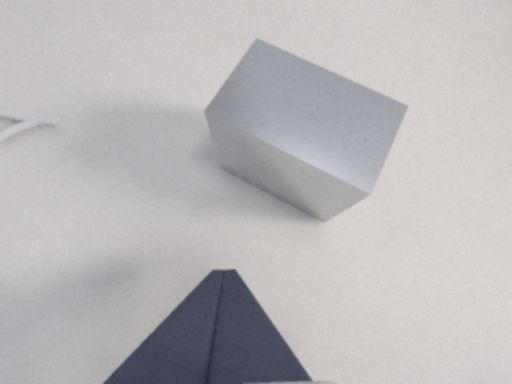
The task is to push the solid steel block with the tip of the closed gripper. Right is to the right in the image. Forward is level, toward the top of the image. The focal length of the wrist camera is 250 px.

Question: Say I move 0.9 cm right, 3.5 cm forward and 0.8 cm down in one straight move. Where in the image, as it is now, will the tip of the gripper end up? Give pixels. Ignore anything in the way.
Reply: (247, 194)

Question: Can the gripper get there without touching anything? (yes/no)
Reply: yes

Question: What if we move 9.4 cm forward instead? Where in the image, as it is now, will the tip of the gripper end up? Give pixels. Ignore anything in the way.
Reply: (231, 81)

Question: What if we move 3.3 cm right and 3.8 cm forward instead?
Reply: (301, 184)

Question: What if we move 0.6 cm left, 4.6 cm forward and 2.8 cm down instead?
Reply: (222, 187)
